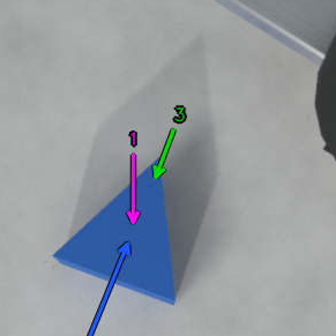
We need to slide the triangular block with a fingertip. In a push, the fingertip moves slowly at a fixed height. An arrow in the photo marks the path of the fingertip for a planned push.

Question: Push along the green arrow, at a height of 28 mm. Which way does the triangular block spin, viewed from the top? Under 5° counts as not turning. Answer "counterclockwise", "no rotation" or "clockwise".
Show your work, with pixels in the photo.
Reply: The push goes from (173, 130) to (155, 176).
In the photo, it goes mostly down.
The center of mass is at (130, 242).
The push's line passes through the center of mass.
Pushing down, through the center of mass, slides it with almost no turn.
Answer: no rotation
